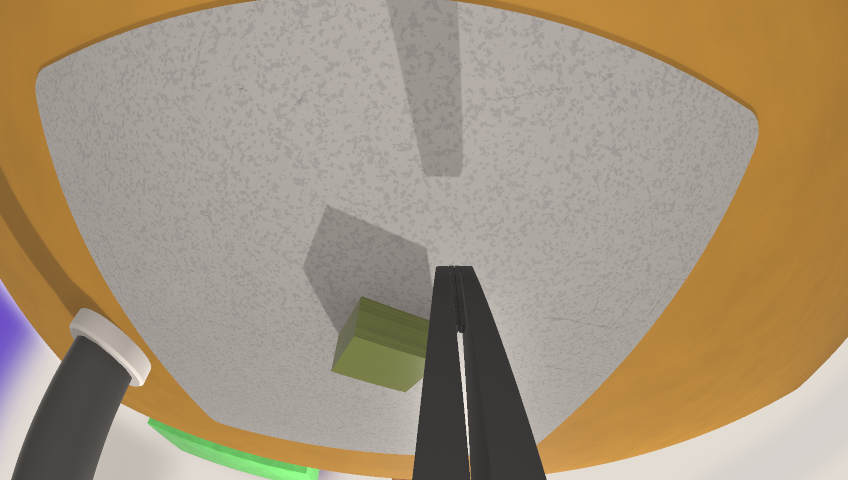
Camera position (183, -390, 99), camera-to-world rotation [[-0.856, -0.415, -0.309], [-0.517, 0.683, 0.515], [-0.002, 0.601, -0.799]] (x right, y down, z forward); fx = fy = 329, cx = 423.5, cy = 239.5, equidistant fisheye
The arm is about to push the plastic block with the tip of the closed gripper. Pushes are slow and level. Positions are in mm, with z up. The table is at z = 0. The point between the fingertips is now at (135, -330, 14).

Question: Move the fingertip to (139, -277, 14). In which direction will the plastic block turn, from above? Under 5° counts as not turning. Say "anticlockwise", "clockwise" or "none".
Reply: anticlockwise

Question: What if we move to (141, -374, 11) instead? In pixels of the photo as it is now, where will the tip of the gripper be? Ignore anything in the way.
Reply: (519, 156)
